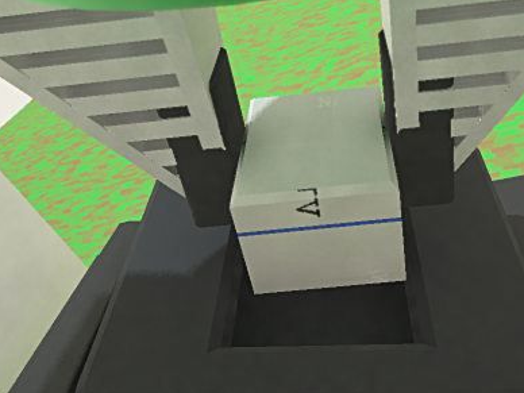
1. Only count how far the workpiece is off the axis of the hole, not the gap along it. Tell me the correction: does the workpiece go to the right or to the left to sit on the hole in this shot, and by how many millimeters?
To the left, 1.3 millimeters
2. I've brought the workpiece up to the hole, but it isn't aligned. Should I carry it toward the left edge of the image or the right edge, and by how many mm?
The left edge, 1.3 mm
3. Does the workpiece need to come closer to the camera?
Yes.
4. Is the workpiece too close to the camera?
No.
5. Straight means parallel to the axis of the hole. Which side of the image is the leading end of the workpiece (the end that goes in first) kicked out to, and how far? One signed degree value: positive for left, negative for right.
-7°
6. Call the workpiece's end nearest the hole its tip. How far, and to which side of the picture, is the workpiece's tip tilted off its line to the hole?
7° to the right
